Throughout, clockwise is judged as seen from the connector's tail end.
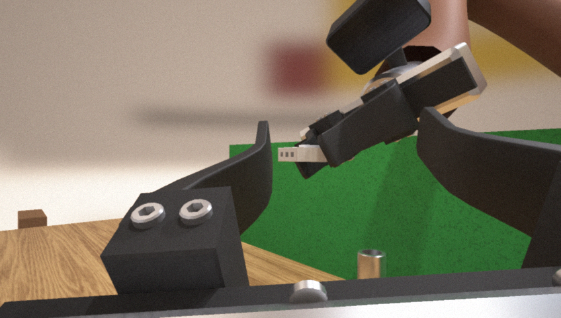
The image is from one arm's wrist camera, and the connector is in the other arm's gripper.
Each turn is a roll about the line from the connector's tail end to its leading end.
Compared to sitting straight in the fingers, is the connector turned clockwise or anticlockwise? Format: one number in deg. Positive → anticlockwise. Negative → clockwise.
20
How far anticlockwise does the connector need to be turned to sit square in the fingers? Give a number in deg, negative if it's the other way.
-20
